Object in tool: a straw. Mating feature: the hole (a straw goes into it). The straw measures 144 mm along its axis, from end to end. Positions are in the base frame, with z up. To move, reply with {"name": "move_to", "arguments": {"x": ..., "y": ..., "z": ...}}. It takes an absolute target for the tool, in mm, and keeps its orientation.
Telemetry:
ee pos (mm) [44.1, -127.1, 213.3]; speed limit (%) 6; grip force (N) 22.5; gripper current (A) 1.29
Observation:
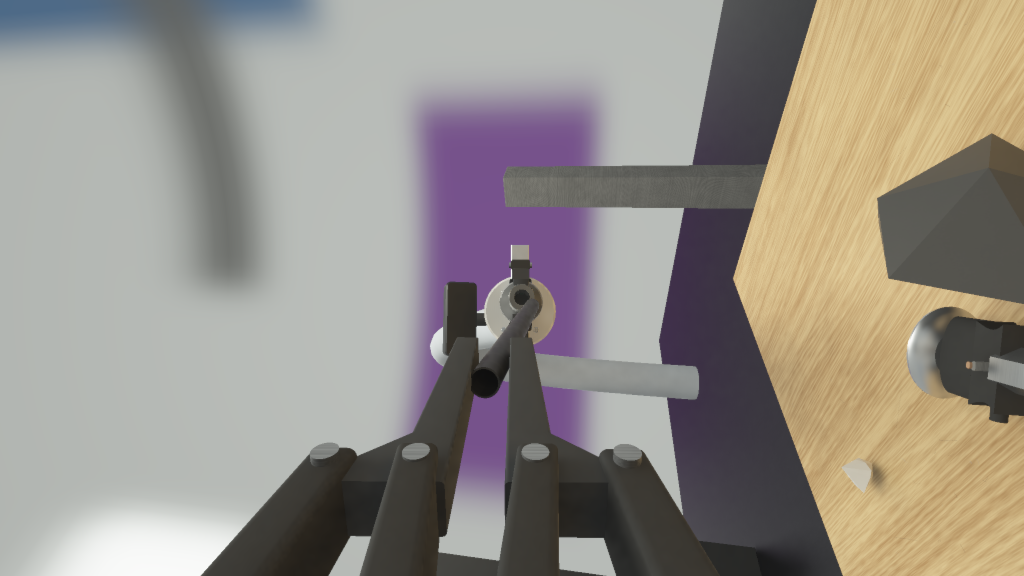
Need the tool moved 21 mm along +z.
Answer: {"name": "move_to", "arguments": {"x": 44.1, "y": -127.1, "z": 234.3}}
